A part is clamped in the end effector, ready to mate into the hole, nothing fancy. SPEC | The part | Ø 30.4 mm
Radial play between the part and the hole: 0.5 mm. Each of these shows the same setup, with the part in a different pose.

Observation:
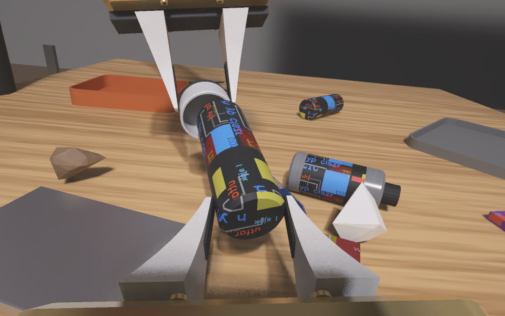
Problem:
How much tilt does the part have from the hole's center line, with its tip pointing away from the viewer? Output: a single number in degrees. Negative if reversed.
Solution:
-6
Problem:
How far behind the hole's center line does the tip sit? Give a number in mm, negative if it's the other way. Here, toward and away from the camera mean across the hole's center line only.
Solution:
3
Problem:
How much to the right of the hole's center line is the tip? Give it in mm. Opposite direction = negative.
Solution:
7

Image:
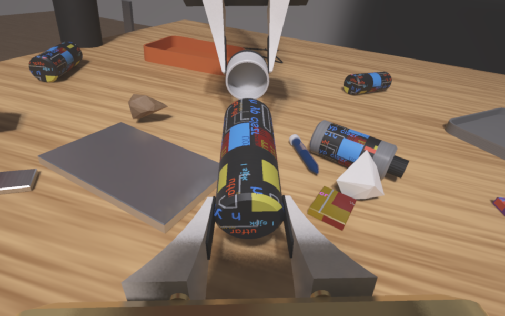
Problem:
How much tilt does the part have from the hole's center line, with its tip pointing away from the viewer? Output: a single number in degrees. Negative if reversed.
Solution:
0
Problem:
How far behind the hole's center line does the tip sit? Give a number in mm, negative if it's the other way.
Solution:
0
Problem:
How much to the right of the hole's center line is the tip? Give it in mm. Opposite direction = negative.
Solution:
0

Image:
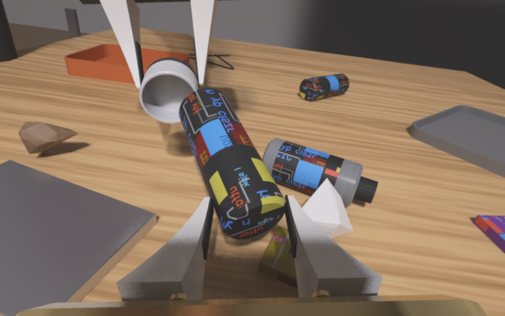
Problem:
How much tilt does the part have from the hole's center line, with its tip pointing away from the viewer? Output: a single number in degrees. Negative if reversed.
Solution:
-7
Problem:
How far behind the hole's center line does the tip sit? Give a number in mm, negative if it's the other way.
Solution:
1
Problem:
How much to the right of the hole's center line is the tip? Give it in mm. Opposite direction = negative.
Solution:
20

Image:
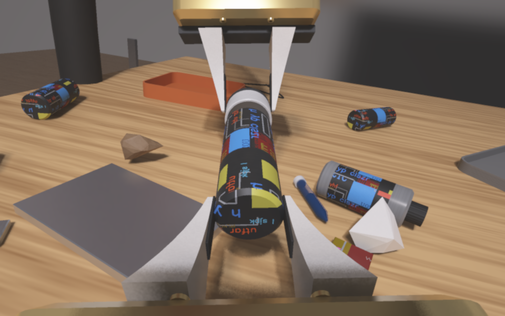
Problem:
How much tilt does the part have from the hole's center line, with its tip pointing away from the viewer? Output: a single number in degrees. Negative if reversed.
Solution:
0
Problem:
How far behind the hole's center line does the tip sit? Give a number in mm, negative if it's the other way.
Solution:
-5
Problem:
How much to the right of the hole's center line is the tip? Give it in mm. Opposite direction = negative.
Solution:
0

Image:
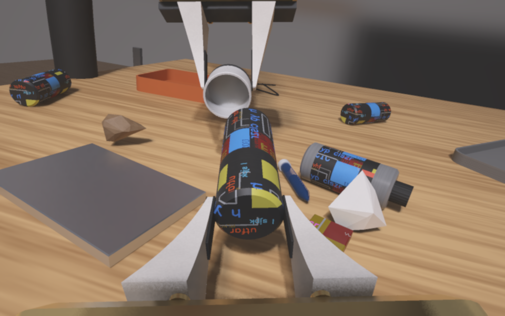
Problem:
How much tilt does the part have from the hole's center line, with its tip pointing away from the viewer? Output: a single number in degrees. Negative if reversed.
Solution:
-2
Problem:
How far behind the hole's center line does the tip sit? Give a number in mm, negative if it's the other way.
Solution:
11
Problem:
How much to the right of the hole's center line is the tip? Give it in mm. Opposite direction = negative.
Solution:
16

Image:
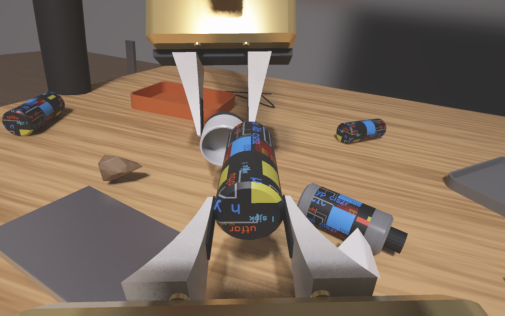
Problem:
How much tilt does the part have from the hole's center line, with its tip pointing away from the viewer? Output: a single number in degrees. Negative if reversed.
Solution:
8
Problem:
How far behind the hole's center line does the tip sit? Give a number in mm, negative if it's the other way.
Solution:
-9
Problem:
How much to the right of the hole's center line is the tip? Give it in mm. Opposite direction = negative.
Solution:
18
